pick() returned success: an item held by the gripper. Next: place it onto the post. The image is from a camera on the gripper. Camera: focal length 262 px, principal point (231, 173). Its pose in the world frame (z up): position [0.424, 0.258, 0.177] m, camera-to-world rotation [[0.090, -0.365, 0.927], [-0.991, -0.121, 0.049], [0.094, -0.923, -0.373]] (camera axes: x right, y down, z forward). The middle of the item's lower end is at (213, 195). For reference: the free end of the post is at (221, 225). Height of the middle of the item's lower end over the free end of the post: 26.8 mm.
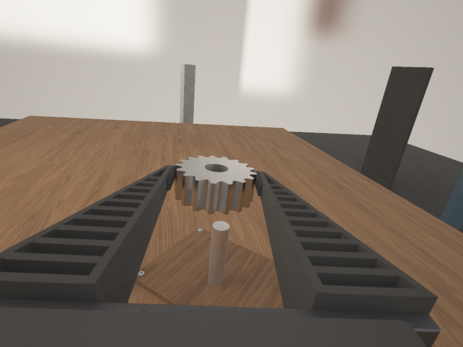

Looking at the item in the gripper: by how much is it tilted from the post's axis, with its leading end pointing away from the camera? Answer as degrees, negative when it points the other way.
-1

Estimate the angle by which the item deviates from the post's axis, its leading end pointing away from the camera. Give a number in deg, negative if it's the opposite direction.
-1

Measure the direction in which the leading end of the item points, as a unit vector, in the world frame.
[-0.03, 0.02, -1.00]

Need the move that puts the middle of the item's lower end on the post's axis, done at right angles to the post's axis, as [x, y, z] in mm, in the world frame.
[1.9, -7.4, 0.0]

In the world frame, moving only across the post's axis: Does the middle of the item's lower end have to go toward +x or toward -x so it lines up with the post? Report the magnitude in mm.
1.9 mm +x

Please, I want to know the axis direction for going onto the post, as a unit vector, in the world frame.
[0.00, 0.00, -1.00]
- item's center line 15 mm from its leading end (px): (215, 176)
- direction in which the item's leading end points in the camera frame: [-0.12, 0.93, 0.35]
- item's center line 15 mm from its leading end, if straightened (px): (215, 176)
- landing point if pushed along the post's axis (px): (211, 225)
